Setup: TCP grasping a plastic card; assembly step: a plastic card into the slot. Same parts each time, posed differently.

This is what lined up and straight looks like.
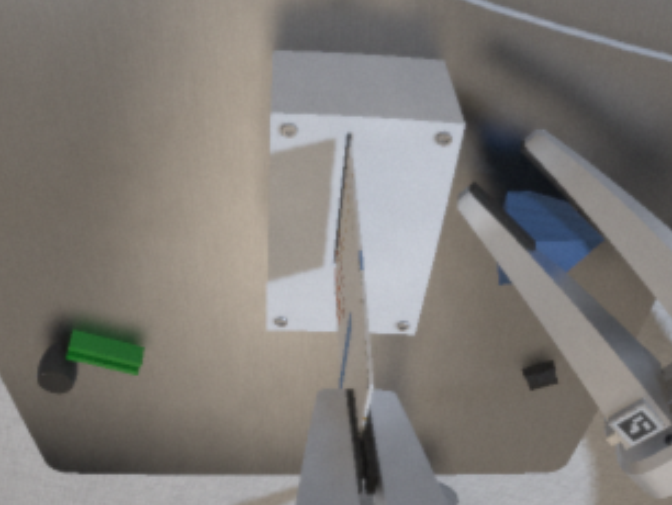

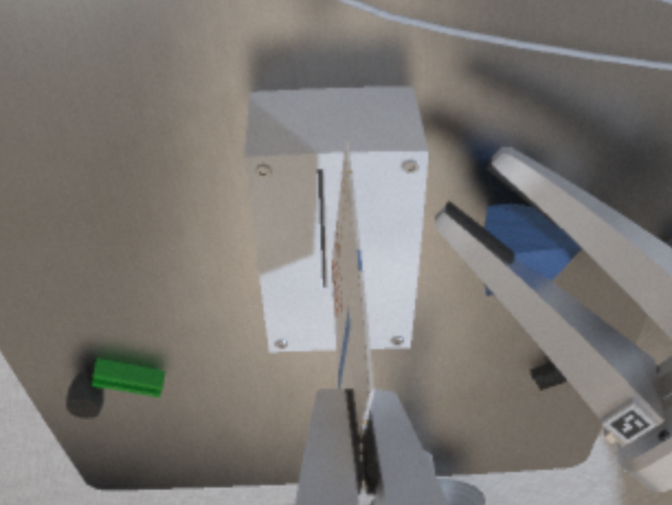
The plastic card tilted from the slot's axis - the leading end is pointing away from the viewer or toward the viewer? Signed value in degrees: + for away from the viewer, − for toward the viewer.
-2
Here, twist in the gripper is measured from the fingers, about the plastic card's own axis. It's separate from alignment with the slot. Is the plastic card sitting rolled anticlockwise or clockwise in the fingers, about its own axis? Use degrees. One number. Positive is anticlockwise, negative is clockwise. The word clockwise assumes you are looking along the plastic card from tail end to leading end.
0
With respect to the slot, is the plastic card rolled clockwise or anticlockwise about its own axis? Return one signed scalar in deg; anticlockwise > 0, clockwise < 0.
-5
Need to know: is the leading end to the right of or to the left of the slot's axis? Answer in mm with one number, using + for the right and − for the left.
5.8
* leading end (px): [339, 208]
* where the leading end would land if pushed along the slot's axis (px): [337, 188]
